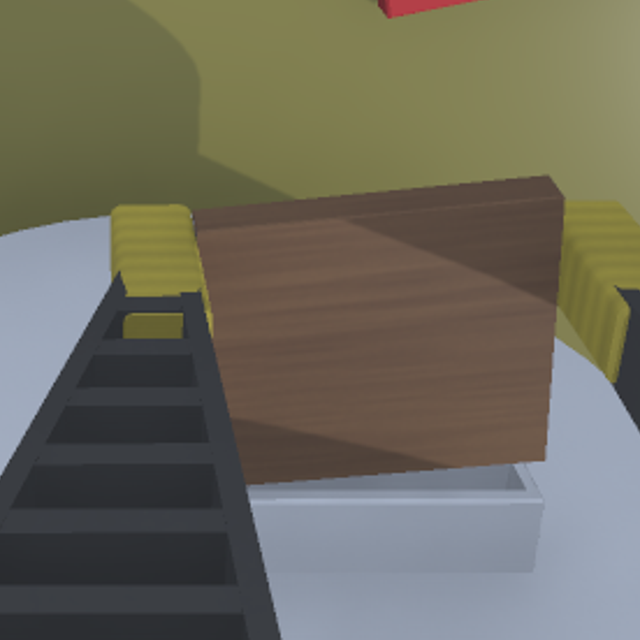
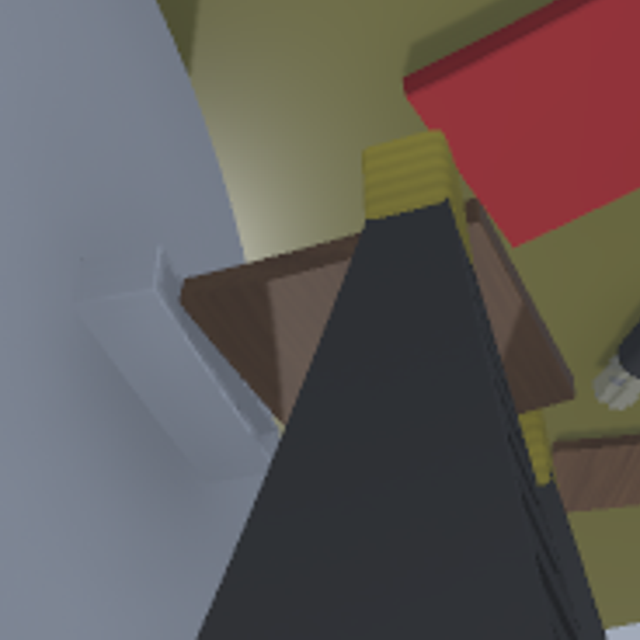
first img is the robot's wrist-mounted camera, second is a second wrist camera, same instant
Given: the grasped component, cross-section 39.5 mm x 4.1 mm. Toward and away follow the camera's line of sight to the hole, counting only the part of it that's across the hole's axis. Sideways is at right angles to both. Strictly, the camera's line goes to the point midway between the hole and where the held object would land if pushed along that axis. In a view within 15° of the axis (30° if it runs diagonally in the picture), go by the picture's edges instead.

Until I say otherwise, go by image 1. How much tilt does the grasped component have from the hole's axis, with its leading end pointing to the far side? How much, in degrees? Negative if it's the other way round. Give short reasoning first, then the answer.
If it were straight, the grasped component would be seen about 48° from end-on
It's seen about 41° from end-on
Its tail end leans 48 - 41 = 7° to the near side, so its leading end points to the far side
Final answer: 7
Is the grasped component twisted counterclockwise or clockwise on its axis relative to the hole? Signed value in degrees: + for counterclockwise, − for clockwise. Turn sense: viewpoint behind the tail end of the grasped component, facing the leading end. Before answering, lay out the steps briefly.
Across its leading end, its midline runs from [216, 474] to [538, 448]
Matched to the hole, that would run from [216, 474] to [538, 448]
So it's rolled about 0°
Final answer: 0
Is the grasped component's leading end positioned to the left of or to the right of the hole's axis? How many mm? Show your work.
Leading end at [375, 461], hole at [357, 474]
Gap along the axis ≈ 3.5 mm
Pushed straight in, it lands at [373, 483]
Its miss has a component of 17.5 px right
Scale that way ≈ 8.52 px/mm
Offset = 17.5 / 8.52 = 2.1 mm
Final answer: Right, 2.1 mm
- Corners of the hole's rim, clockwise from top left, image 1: [194, 460], [510, 458], [526, 489], [199, 490]
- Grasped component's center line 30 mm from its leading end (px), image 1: [374, 269]
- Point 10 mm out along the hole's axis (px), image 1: [363, 410]
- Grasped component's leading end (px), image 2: [252, 378]
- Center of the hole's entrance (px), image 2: [224, 367]
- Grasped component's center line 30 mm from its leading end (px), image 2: [462, 327]
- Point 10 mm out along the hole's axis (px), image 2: [293, 353]
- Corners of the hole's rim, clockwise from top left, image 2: [165, 259], [276, 431], [275, 457], [161, 287]
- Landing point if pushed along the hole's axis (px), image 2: [228, 382]
